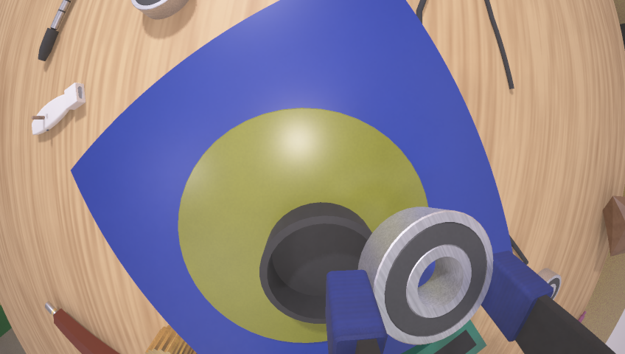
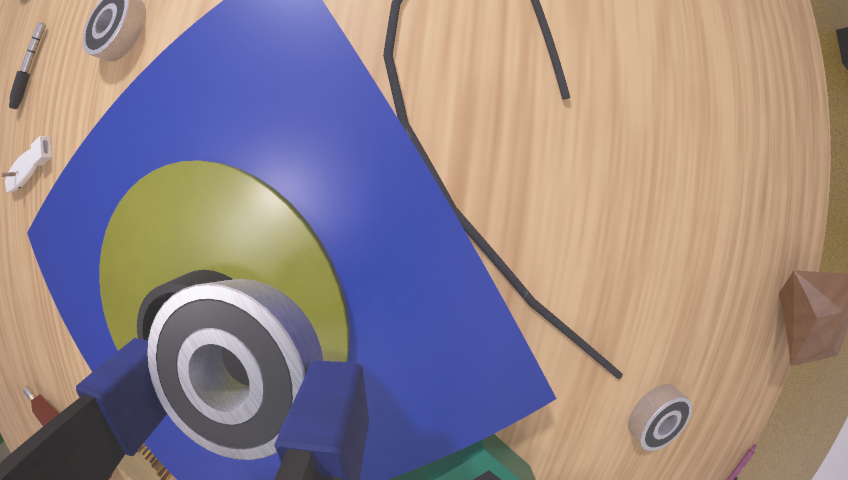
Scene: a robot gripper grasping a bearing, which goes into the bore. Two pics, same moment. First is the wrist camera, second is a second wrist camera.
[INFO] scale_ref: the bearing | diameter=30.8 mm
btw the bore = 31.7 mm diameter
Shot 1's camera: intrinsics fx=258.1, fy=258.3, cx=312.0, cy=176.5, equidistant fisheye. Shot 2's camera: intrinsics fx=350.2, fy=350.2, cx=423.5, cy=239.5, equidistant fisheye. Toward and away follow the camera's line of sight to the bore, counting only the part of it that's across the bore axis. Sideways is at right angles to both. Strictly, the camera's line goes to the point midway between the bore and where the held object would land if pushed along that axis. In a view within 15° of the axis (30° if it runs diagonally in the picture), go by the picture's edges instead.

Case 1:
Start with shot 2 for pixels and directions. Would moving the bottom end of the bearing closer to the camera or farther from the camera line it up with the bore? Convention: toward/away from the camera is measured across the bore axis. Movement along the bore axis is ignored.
Farther

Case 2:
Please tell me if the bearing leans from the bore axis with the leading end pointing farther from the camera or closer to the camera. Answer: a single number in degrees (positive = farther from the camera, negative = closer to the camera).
9.1

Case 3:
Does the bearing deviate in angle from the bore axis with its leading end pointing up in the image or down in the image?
Down
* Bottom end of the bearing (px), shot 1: [415, 267]
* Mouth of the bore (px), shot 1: [323, 276]
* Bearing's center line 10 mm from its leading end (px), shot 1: [435, 279]
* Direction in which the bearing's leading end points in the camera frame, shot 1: [-0.07, 0.04, 1.00]
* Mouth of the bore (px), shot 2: [189, 354]
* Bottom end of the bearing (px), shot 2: [247, 358]
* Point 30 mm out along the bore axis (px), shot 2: [111, 421]
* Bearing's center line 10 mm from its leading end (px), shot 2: [224, 374]
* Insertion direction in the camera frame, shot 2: [-0.03, -0.16, 0.99]
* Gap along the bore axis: 9.4 mm
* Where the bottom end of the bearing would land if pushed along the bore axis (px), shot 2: [265, 338]
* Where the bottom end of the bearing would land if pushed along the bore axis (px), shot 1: [403, 251]
